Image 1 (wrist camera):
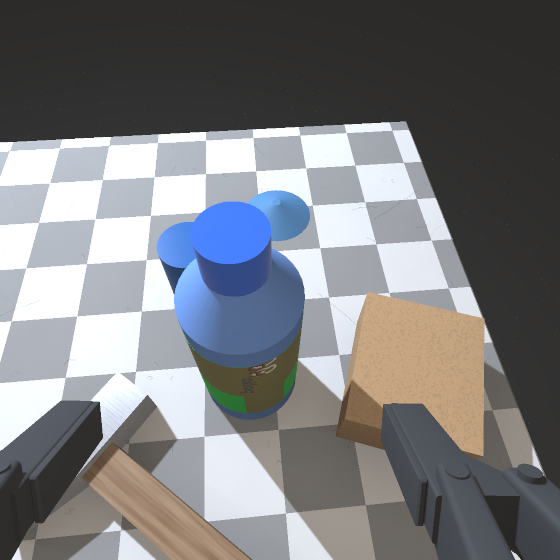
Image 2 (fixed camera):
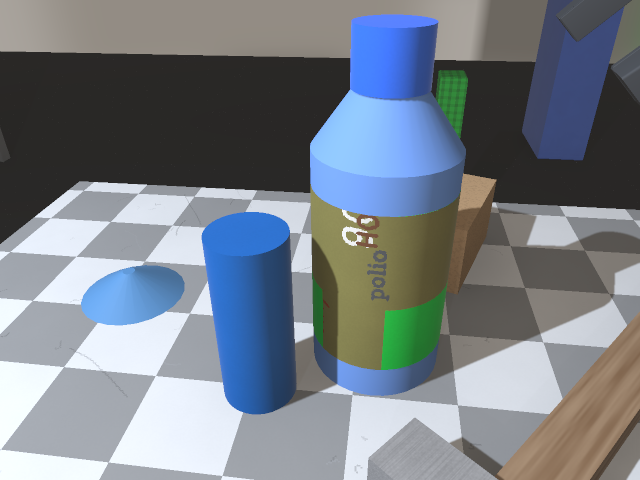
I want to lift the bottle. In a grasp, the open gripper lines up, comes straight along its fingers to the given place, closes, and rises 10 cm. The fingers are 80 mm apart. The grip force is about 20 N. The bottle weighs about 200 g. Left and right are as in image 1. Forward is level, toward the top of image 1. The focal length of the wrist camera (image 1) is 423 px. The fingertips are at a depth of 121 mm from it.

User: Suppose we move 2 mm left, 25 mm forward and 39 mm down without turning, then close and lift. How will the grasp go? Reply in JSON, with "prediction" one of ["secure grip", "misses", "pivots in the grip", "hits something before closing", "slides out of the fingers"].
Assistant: {"prediction": "misses"}

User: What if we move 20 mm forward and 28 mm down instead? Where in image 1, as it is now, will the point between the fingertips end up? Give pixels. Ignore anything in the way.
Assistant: (249, 385)

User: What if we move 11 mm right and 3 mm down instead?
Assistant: (280, 423)

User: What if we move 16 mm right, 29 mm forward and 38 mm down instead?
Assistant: (291, 371)

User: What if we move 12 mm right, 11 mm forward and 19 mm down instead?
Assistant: (284, 401)

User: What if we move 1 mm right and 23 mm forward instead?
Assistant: (249, 347)

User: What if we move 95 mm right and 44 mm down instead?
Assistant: (504, 451)

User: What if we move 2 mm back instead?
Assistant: (241, 428)
